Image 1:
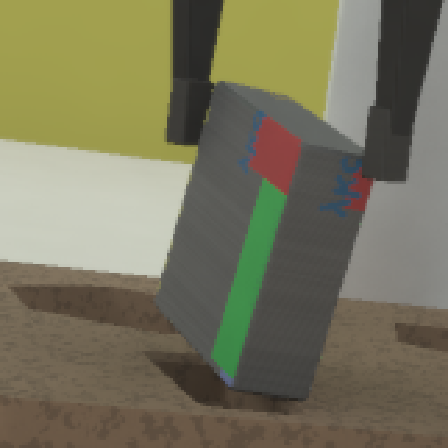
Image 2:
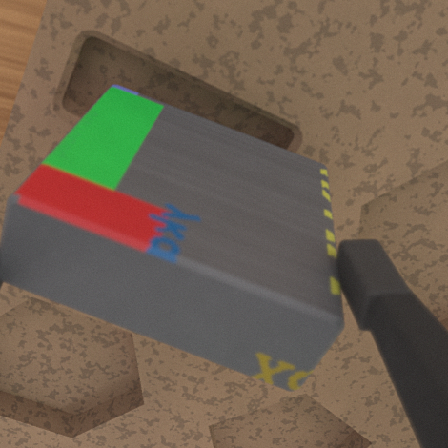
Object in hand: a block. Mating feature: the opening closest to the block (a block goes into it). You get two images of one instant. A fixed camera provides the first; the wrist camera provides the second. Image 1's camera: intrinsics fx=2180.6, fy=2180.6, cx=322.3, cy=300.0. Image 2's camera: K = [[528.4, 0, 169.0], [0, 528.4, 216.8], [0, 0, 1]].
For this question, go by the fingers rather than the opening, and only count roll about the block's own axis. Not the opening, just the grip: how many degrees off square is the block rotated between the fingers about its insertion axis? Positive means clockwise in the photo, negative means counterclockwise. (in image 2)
18°

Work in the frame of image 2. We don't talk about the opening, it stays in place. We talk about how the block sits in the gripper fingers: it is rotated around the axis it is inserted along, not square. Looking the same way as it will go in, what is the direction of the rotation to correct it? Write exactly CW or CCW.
CCW

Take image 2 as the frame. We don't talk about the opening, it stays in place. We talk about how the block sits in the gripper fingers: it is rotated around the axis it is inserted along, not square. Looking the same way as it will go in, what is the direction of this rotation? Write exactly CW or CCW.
CW

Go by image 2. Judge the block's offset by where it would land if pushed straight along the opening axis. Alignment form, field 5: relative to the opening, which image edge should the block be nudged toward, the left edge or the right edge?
Left edge

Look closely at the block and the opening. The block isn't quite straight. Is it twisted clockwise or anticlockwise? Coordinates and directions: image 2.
anticlockwise

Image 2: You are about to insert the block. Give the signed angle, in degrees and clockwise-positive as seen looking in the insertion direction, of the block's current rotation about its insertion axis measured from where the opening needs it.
-7°

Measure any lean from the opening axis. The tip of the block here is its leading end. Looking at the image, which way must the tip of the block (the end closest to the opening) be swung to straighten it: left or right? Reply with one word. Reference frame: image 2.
left

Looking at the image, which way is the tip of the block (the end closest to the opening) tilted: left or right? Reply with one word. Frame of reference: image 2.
right

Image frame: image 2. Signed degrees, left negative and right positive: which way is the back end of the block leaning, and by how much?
-10°

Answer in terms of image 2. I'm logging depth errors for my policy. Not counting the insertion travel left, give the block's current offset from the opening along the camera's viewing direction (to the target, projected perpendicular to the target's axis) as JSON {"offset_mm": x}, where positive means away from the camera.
{"offset_mm": 7.5}

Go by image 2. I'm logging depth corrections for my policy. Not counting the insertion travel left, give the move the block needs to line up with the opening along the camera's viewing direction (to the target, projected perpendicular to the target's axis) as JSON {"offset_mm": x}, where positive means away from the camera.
{"offset_mm": -7.5}

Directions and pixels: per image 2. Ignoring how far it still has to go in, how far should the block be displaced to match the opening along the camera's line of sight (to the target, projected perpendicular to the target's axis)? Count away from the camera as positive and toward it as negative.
-7.5 mm
